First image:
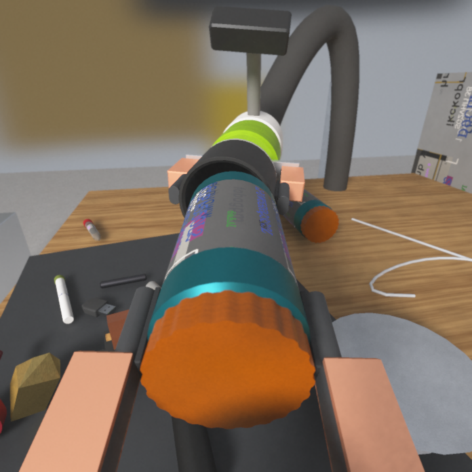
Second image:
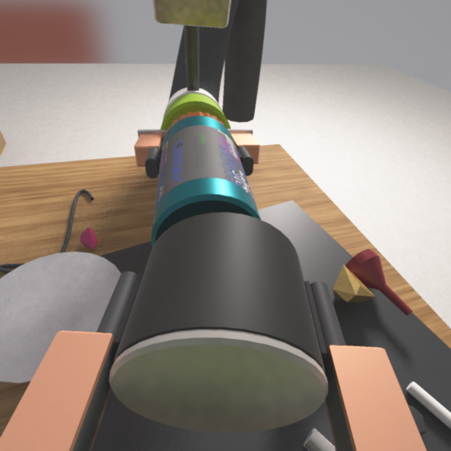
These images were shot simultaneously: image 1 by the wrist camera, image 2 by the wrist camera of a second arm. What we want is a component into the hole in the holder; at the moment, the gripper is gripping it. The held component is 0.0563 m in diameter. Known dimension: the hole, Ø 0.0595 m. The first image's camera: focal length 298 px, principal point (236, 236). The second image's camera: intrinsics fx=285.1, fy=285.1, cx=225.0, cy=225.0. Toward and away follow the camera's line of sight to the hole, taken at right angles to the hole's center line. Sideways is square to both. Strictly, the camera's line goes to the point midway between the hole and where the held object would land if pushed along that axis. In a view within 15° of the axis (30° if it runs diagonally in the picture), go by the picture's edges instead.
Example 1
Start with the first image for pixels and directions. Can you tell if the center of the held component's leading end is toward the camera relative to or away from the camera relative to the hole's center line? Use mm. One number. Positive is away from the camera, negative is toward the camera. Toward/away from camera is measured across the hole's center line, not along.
-5
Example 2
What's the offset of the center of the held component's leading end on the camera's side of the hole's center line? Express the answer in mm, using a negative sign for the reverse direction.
5
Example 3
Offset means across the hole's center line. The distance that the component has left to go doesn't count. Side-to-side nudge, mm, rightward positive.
-7 mm
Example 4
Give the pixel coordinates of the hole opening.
(224, 204)
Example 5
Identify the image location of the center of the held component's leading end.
(232, 212)
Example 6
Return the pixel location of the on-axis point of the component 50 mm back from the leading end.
(231, 255)
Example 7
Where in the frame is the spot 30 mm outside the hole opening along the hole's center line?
(215, 224)
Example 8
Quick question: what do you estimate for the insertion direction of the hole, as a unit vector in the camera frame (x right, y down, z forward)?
[0.16, -0.50, 0.85]
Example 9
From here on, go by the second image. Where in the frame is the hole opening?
(224, 271)
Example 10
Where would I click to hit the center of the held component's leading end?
(209, 243)
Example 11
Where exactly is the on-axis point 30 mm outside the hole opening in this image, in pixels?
(226, 229)
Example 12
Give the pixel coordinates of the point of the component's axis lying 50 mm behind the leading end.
(203, 190)
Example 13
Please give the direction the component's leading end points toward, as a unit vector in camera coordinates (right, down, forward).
[0.12, 0.63, -0.77]
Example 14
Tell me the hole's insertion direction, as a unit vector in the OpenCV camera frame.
[-0.04, 0.63, -0.78]
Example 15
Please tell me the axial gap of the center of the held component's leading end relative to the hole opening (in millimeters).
15 mm
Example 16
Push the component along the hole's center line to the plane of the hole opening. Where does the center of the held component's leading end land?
(206, 266)
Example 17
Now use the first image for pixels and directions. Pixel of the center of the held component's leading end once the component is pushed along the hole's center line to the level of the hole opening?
(236, 202)
